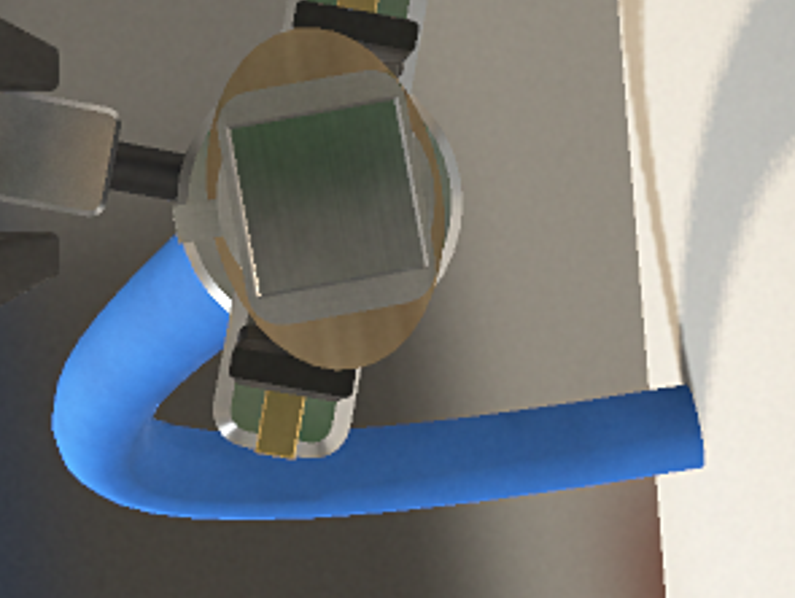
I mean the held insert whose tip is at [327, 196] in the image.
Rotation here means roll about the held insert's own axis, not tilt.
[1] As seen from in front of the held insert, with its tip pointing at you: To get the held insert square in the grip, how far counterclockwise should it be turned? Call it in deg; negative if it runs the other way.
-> -21
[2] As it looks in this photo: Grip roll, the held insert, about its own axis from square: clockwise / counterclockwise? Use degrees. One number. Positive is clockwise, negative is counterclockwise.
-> -21
